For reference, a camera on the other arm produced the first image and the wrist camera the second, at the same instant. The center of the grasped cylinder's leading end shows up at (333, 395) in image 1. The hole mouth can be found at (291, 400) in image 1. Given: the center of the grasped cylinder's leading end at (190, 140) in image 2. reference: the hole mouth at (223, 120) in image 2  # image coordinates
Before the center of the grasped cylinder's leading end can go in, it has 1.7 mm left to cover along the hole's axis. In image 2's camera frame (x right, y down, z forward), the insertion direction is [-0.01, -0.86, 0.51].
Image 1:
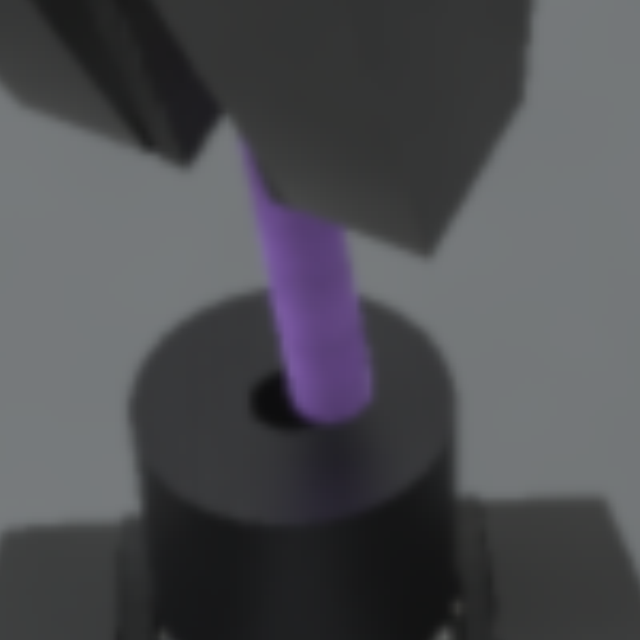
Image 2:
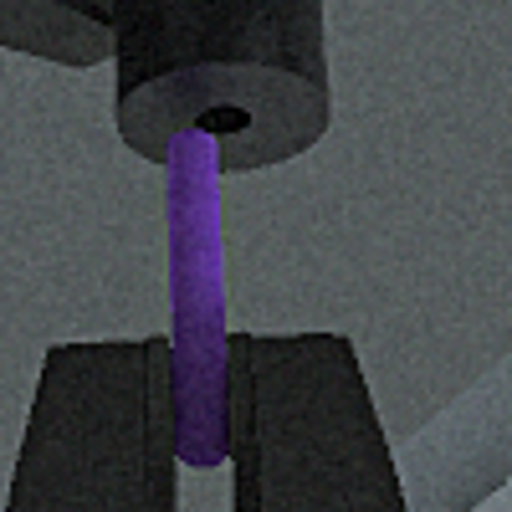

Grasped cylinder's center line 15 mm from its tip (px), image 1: (299, 215)
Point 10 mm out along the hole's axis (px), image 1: (281, 266)
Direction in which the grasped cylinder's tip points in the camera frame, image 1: [0.18, 0.62, 0.77]
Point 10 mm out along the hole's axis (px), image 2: (228, 227)
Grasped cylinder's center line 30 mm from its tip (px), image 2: (203, 458)
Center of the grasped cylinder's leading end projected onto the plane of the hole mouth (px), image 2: (190, 122)
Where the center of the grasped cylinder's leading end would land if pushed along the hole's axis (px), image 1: (335, 418)
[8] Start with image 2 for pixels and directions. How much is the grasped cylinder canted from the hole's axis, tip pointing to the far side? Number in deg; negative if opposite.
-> 9
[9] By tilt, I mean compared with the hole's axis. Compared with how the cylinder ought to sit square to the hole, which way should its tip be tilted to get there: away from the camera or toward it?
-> Toward it
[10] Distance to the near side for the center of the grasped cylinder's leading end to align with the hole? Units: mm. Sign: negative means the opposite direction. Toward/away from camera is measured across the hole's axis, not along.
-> 0.0
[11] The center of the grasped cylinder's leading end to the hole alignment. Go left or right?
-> Right
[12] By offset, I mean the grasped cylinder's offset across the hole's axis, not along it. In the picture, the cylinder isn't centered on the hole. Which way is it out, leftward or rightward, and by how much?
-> Leftward, 2.8 mm
